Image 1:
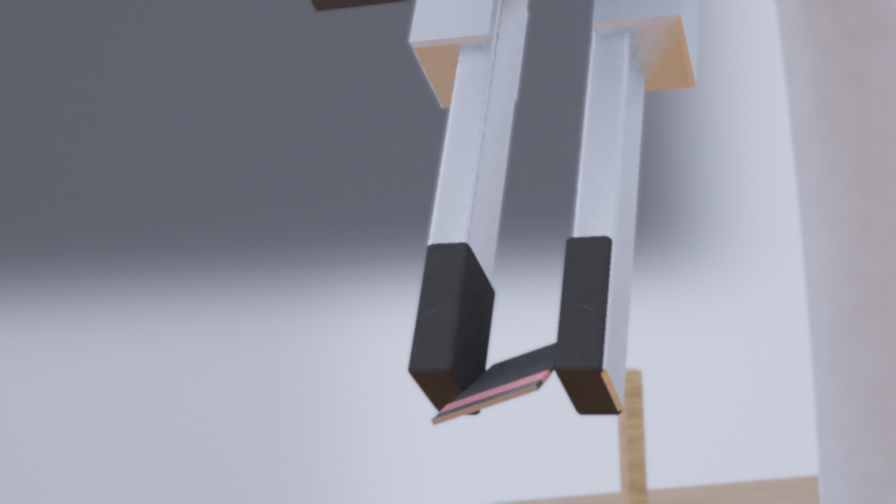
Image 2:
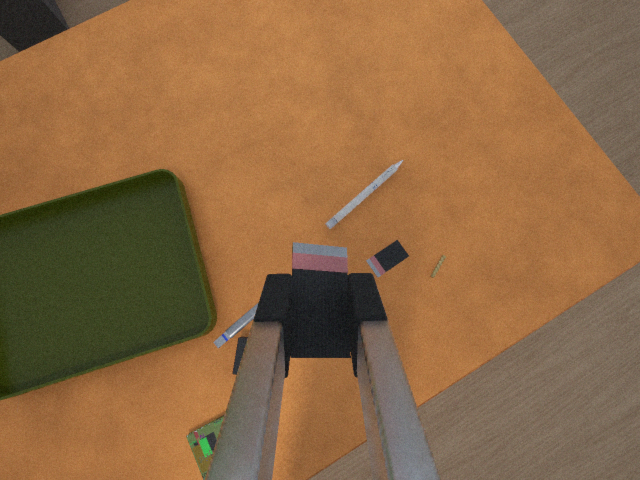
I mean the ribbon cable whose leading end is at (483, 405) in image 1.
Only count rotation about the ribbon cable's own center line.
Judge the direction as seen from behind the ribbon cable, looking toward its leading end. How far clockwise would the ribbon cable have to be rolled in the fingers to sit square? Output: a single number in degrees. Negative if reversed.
-17.8
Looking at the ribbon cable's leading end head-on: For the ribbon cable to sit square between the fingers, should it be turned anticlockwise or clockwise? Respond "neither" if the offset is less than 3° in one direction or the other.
clockwise
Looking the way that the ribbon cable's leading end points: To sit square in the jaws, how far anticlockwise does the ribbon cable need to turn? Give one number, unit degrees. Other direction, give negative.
17.8
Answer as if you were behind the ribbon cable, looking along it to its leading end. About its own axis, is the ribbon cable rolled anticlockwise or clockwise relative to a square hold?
clockwise
